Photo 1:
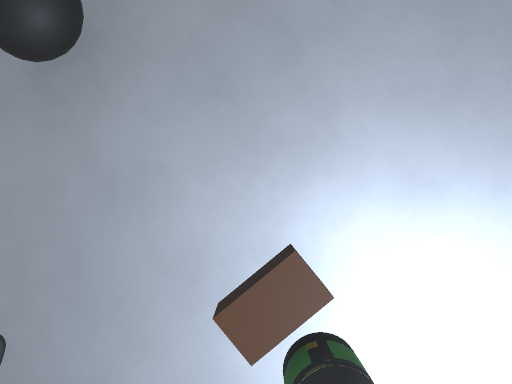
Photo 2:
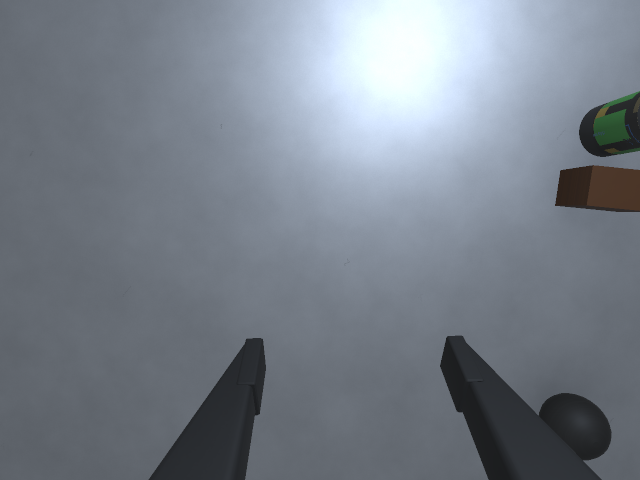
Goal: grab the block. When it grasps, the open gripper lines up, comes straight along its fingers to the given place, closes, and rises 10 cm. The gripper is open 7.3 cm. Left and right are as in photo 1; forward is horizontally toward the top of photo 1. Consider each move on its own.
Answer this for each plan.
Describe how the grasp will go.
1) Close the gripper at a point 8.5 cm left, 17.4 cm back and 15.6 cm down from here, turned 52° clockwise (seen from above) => It slips out as the fingers close.
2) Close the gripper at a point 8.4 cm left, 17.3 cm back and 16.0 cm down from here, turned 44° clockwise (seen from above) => It slips out as the fingers close.
